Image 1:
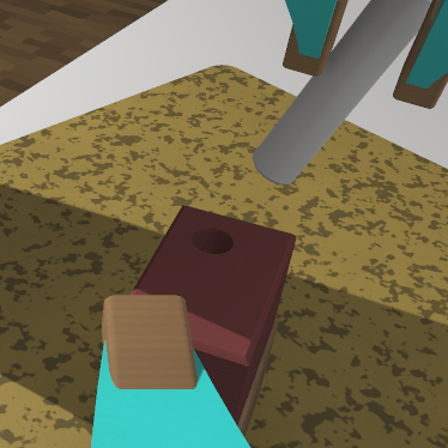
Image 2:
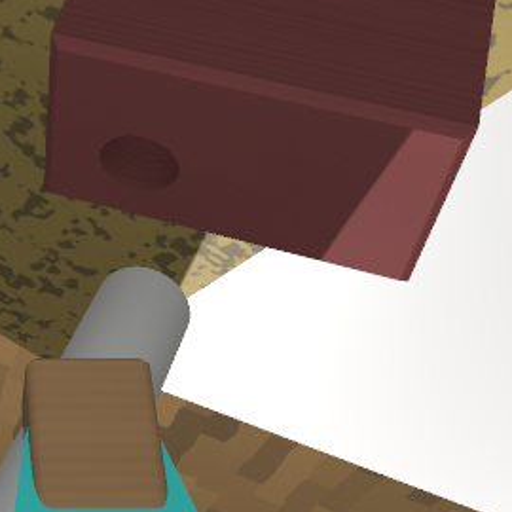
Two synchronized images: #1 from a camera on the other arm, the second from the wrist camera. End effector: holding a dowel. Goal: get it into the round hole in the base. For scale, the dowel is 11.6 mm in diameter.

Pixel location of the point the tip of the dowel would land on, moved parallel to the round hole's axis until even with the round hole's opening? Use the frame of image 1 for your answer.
(248, 268)
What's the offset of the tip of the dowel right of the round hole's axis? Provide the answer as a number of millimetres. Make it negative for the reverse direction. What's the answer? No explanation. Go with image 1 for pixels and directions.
11.1
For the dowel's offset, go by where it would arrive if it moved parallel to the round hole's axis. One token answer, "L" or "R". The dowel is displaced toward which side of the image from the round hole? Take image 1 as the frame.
R
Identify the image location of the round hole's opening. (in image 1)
(212, 240)
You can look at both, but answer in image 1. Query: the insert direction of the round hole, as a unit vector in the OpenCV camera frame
[0.00, 0.78, 0.62]
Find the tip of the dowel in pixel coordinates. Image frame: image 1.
(270, 170)
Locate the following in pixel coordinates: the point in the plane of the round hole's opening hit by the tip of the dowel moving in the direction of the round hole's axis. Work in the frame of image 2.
(201, 119)
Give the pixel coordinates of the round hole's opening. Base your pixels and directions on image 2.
(139, 163)
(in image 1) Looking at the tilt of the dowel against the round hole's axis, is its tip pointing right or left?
left
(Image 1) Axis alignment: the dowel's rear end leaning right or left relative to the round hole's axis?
right
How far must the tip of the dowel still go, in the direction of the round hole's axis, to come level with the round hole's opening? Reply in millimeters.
31.8 mm
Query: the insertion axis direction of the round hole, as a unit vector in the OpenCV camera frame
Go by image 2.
[0.34, -0.75, 0.56]
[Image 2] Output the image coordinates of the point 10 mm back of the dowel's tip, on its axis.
(124, 346)
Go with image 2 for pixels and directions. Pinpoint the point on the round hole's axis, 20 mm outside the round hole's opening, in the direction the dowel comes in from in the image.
(103, 270)
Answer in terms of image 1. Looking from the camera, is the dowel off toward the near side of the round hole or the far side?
Near side
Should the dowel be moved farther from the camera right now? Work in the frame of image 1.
Yes
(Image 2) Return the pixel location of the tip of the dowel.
(145, 303)
